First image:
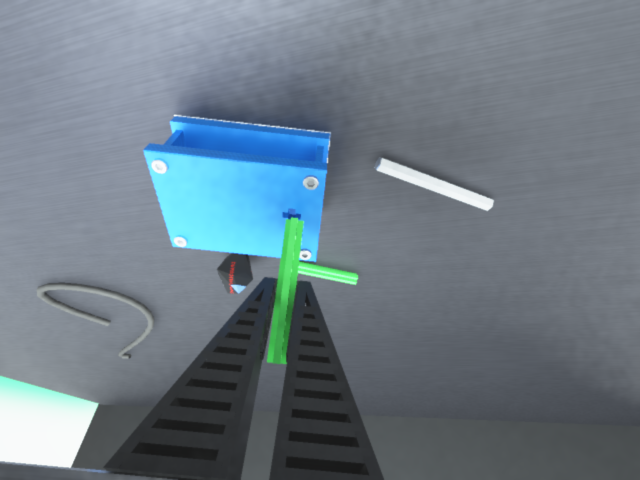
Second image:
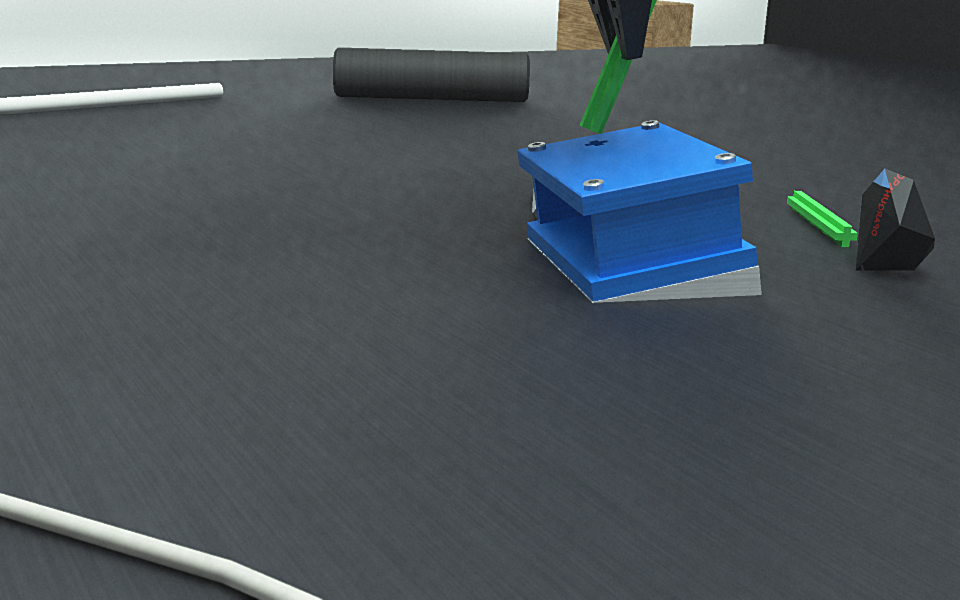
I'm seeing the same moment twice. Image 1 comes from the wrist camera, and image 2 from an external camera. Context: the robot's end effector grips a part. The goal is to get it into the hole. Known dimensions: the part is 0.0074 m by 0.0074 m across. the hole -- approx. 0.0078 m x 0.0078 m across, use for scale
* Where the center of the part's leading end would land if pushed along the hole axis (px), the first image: (296, 214)
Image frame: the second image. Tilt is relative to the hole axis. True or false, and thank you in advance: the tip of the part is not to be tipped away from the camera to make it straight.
False
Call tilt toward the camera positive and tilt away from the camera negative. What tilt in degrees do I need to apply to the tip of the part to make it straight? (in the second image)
-10°
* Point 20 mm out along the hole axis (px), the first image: (285, 248)
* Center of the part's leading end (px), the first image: (294, 220)
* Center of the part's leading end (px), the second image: (590, 129)
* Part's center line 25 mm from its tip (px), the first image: (287, 280)
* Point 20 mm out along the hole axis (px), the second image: (590, 82)
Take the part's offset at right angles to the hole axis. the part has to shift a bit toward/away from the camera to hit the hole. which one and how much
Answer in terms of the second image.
toward, 1.5 mm
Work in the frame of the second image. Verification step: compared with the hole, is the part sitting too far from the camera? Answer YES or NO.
YES
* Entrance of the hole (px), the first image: (291, 215)
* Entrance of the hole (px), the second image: (596, 143)
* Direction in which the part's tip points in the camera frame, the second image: [-0.36, 0.91, 0.22]
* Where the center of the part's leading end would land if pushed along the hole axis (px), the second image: (591, 142)
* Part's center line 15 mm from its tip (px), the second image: (608, 86)
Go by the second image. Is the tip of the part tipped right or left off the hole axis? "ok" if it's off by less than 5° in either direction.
Left
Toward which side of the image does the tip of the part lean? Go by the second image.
Left
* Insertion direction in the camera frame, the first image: [0.06, -0.68, 0.73]
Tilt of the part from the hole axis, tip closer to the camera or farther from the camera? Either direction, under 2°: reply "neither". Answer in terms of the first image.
Closer
